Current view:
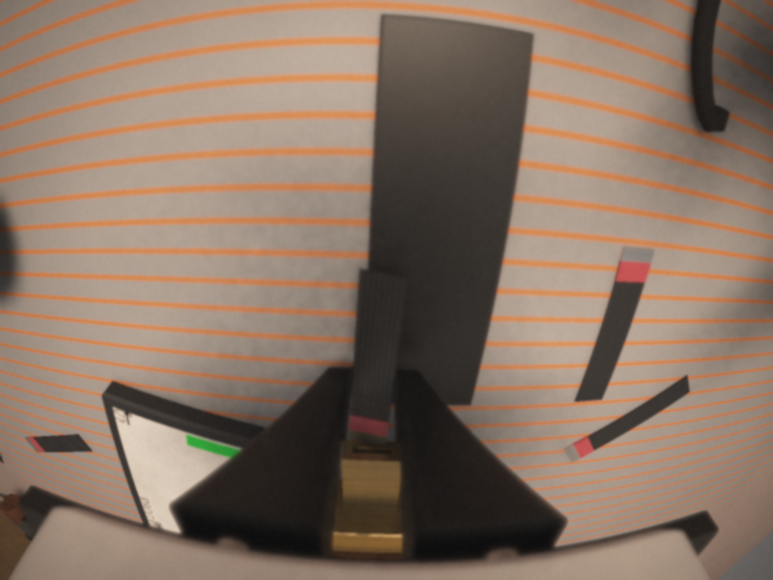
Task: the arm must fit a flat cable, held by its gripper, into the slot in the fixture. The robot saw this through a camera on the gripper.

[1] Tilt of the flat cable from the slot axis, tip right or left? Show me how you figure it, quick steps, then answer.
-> Tip at (367, 440)
50 mm back along its center line: (381, 290)
If it were straight, that would be at (372, 290)
The difference has a component of 9.5 px right
At about 4.5 px/mm, that's 9.5 / 4.5 = 2.1 mm
Its tail end leans asin(2.1 / 50) = 2° that way, so its tip points left
=> left
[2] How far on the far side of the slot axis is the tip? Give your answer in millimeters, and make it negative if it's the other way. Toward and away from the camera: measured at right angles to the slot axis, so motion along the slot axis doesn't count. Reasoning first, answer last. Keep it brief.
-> Tip at (367, 440), slot at (372, 450)
Gap along the axis ≈ 1.4 mm
Pushed straight in, it lands at (367, 443)
Its miss has a component of 6.7 px farther from the camera
Scale that way ≈ 2.55 px/mm
Offset = 6.7 / 2.55 = 2.6 mm
=> +2.6
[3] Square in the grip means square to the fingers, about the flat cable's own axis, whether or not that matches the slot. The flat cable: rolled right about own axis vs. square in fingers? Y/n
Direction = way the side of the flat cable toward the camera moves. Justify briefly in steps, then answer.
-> Across its tip, its midline runs from (349, 437) to (385, 444)
Square in the fingers, that would run from (349, 439) to (385, 442)
So it's rolled about 10° left
=> no
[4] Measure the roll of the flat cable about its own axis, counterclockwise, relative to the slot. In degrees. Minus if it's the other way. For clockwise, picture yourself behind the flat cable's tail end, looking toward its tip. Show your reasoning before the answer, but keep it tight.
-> Across its tip, its midline runs from (349, 437) to (385, 444)
Matched to the slot, that would run from (349, 439) to (385, 442)
So it's rolled about 10° clockwise
=> -10
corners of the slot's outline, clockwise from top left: (352, 447), (392, 448), (392, 453), (352, 452)
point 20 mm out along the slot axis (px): (374, 402)
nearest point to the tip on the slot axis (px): (372, 447)
